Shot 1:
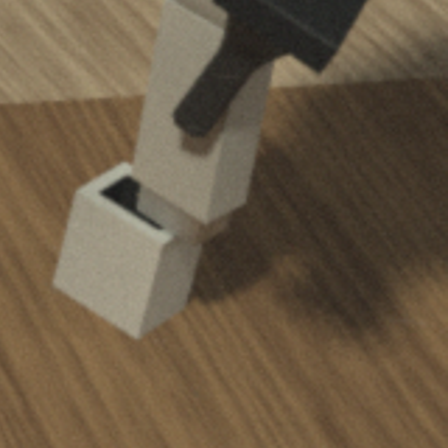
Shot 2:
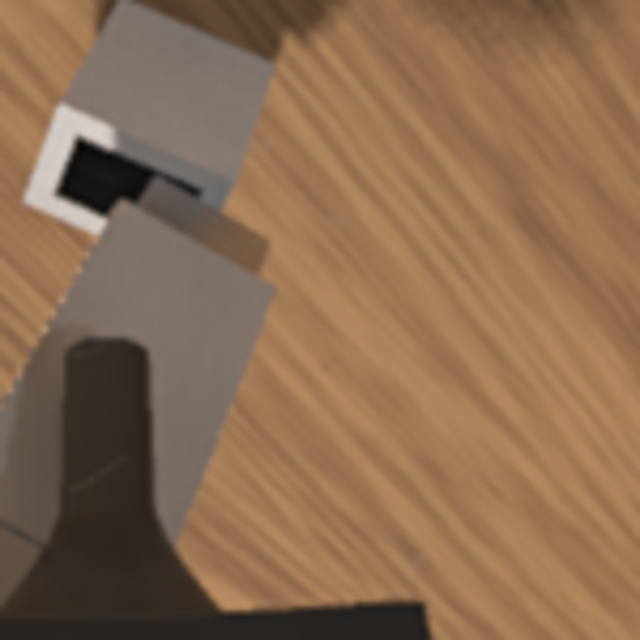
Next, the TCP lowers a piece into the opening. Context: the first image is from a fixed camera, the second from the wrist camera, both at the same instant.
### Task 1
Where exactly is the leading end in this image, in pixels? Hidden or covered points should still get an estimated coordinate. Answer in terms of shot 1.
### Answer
(181, 220)

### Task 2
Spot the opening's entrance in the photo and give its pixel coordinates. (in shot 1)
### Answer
(143, 202)

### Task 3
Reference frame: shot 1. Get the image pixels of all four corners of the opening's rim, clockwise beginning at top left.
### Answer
(96, 192), (127, 173), (190, 212), (159, 231)

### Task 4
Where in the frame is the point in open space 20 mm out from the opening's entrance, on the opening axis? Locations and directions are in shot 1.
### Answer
(167, 111)

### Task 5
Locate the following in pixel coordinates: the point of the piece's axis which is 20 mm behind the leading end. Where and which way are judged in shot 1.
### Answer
(200, 127)

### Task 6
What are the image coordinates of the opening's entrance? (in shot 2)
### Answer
(126, 192)

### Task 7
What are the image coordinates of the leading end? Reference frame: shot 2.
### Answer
(196, 233)

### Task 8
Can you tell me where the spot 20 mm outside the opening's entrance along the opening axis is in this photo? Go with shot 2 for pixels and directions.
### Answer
(64, 326)

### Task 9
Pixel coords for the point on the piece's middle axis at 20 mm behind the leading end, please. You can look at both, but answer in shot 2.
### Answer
(131, 370)

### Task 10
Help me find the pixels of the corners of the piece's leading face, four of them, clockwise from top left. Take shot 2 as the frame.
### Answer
(158, 176), (269, 239), (232, 288), (125, 227)

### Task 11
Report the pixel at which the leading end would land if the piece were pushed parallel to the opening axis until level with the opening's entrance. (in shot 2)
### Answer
(199, 226)

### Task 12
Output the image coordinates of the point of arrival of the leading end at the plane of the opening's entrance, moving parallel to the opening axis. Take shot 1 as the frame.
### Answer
(180, 225)

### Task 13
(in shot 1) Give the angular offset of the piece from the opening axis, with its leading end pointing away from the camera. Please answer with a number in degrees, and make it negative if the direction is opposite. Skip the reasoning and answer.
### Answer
-1

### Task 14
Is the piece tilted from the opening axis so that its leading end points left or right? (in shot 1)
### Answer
right

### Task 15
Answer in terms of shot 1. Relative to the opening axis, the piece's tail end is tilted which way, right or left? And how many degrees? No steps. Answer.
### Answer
3° left

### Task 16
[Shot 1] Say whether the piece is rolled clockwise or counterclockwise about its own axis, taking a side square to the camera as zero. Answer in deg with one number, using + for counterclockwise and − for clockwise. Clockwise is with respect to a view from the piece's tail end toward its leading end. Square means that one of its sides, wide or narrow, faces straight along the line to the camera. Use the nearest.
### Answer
-35

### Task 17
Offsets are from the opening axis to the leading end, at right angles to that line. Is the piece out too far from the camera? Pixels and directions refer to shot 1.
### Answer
No

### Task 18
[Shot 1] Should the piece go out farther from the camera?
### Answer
Yes

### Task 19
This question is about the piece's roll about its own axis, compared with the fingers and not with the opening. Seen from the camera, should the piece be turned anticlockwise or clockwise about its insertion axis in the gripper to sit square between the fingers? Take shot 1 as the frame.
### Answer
Anticlockwise

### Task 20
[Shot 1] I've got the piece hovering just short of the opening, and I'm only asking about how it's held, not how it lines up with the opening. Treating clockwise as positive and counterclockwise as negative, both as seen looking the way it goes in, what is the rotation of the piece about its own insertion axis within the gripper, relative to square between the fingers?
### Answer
23°

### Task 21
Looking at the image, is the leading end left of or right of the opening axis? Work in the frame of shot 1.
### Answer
right

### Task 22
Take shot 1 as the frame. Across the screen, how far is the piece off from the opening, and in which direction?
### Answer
7.3 mm to the right

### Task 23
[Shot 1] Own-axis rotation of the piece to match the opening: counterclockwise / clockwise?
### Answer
counterclockwise

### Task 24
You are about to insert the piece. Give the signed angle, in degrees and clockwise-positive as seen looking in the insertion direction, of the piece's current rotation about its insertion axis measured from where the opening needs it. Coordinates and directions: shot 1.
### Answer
+6°

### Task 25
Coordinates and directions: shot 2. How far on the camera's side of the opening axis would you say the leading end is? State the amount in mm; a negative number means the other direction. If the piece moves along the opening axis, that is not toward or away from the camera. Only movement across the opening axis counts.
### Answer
-0.5

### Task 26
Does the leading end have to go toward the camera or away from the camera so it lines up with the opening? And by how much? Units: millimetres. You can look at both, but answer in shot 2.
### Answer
0.5 mm toward
